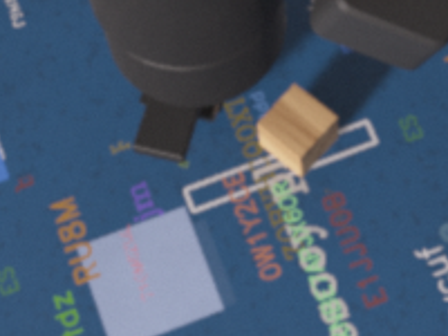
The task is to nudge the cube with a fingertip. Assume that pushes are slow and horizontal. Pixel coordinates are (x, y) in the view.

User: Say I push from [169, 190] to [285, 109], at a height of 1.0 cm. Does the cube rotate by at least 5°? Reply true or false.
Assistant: true
